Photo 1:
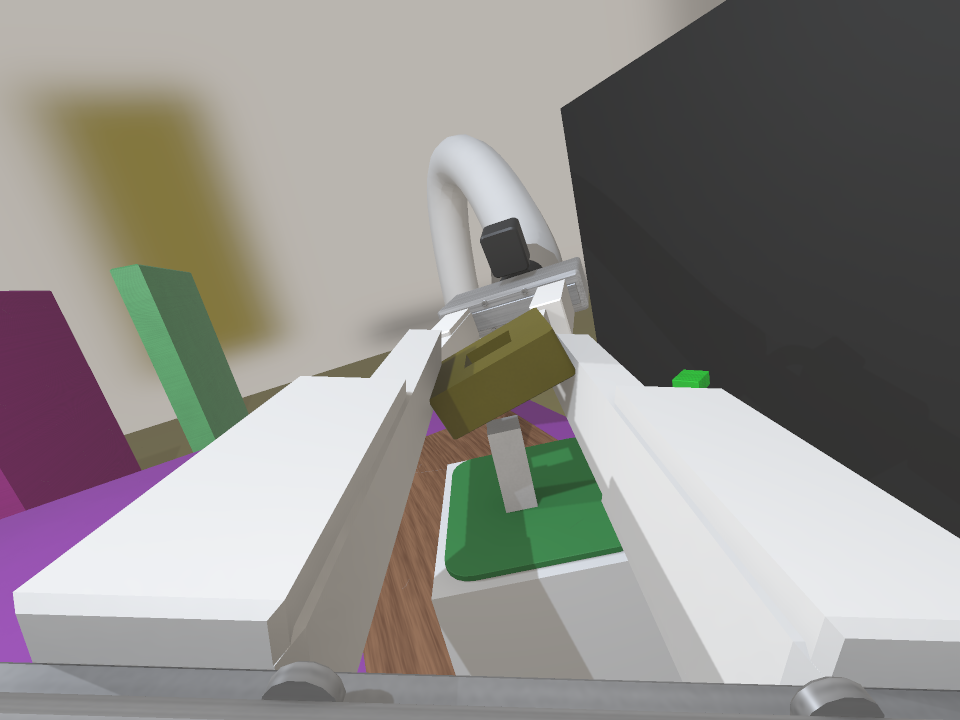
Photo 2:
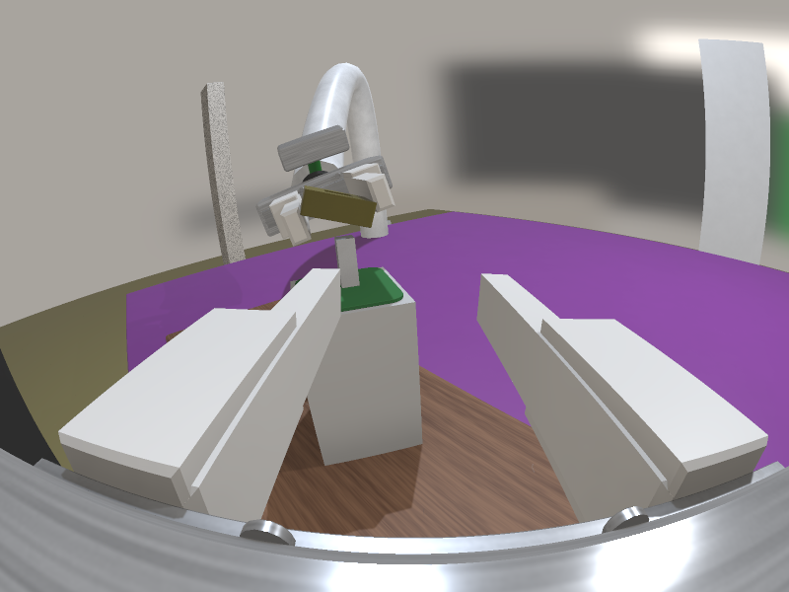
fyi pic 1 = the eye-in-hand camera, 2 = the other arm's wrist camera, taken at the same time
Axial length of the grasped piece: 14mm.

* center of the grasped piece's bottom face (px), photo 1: x=509, y=385
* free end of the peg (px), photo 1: x=502, y=424
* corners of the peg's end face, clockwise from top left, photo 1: x=486, y=421, x=517, y=414, x=520, y=428, x=487, y=435
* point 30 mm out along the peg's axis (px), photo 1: x=483, y=339
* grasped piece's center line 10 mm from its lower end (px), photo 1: x=494, y=359
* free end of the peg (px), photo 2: x=344, y=237
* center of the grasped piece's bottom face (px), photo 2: x=333, y=216
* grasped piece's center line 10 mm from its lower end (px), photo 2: x=336, y=200
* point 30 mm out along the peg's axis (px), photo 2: x=339, y=188
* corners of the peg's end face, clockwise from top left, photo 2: x=334, y=237, x=351, y=234, x=354, y=237, x=336, y=240
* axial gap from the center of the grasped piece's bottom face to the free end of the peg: 13.3 mm
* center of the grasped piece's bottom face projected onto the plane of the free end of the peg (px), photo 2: x=335, y=238
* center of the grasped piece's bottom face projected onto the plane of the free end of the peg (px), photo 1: x=517, y=421
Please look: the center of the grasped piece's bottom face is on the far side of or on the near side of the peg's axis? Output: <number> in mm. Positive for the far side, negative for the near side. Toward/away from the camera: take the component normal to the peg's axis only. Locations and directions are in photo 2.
-0.2
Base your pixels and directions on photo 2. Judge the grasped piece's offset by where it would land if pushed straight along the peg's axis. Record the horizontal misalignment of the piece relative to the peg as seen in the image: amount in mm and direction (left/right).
5.2 mm left
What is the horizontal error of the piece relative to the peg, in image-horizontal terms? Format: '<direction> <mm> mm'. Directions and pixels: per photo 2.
left 5.2 mm
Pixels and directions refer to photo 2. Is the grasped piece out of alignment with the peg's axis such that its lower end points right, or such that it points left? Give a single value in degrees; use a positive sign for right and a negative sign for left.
-18
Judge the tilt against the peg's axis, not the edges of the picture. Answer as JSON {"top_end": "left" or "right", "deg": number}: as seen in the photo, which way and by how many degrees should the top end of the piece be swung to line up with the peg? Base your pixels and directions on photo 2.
{"top_end": "left", "deg": 18}
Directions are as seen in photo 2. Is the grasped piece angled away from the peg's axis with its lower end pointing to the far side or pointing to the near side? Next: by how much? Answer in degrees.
near side, 1°
